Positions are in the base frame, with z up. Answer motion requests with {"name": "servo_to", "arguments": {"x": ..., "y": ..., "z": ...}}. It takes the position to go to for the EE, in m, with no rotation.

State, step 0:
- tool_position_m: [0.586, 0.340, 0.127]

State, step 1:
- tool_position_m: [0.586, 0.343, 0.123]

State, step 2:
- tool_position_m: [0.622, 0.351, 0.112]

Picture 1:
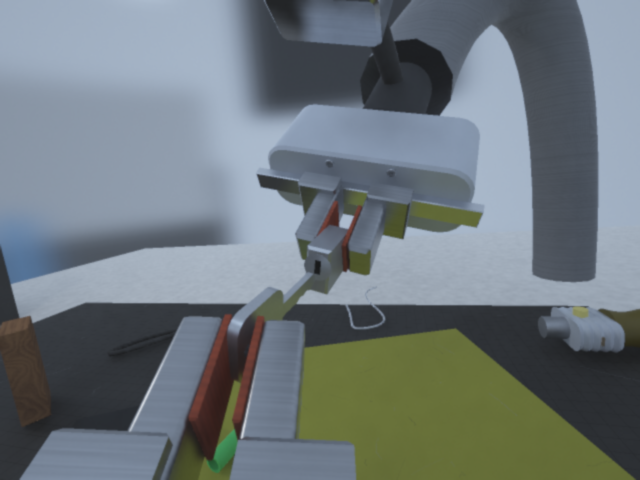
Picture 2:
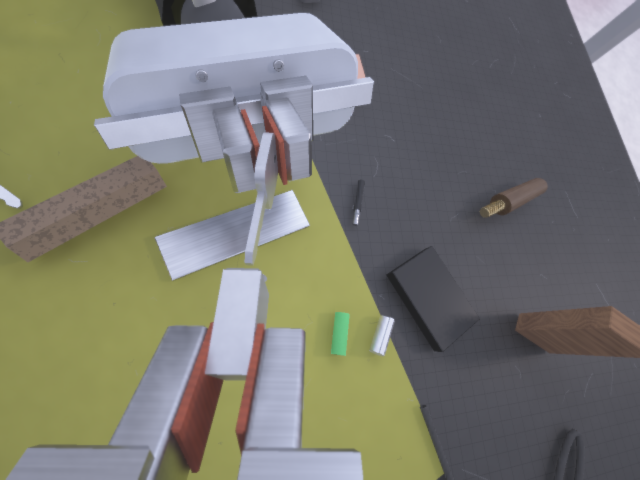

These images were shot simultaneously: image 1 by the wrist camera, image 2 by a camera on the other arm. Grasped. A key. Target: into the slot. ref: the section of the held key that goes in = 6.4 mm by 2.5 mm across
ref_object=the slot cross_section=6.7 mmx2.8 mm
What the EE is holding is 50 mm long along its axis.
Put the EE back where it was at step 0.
{"name": "servo_to", "arguments": {"x": 0.586, "y": 0.340, "z": 0.127}}
